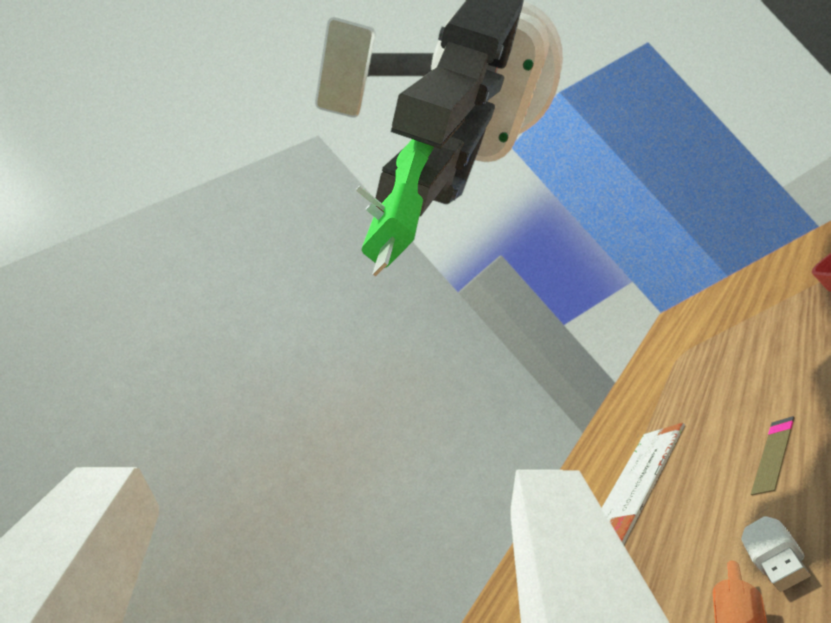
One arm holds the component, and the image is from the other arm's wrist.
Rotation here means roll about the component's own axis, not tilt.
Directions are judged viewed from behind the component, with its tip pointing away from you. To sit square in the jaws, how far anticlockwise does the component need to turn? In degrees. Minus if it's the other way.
-27
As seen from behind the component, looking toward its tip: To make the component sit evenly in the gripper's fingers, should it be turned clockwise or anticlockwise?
Clockwise
